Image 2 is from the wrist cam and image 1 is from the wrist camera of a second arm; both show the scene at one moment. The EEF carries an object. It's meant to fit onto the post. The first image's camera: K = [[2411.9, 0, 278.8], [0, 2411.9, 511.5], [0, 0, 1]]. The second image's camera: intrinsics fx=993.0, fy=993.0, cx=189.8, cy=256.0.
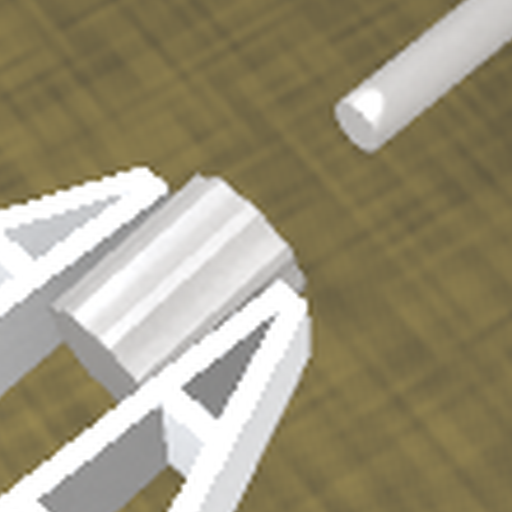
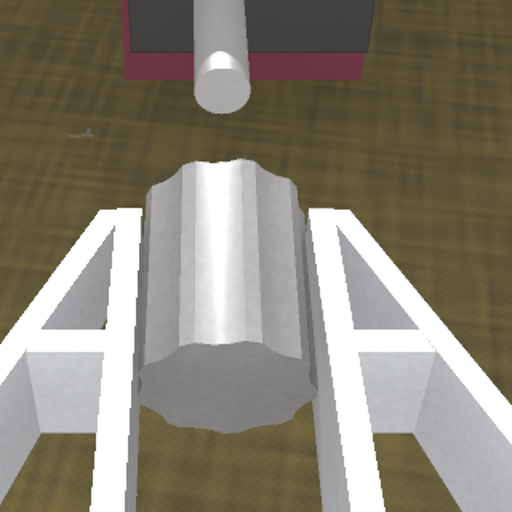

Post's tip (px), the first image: [356, 126]
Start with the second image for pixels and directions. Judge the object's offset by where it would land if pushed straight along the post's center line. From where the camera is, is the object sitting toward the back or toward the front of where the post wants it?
back
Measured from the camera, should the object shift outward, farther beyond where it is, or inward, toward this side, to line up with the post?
Inward
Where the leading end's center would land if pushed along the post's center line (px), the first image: [355, 148]
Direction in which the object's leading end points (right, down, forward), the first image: [0.71, -0.67, 0.20]
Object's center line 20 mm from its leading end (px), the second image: [225, 377]
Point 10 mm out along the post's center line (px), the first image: [289, 181]
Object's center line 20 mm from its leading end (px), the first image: [113, 359]
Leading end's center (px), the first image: [251, 234]
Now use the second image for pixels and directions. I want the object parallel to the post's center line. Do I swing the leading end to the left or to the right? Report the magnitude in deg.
Left, 1°
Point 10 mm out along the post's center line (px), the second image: [224, 147]
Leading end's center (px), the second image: [223, 211]
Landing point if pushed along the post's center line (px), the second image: [220, 119]
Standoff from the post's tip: 15.6 mm
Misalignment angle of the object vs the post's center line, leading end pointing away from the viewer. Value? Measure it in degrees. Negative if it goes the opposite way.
-7
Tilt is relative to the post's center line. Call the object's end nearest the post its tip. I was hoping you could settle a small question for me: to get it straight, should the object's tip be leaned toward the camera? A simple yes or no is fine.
No
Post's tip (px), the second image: [222, 91]
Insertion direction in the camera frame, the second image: [0.00, -0.71, 0.70]
